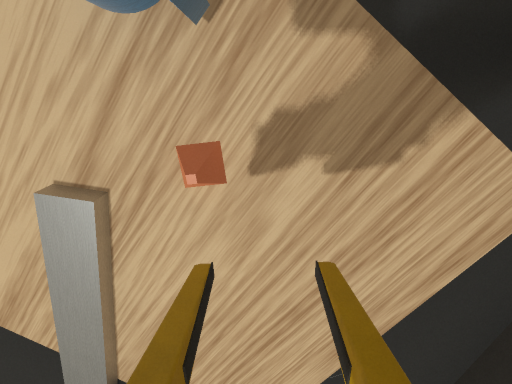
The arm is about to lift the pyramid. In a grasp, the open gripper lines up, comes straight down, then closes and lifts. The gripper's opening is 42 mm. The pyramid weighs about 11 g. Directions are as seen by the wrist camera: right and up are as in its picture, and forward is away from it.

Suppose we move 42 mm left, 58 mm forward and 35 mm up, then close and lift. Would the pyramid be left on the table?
No.

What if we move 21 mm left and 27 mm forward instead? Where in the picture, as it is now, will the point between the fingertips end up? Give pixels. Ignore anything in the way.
(221, 253)

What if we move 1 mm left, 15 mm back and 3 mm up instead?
(263, 271)
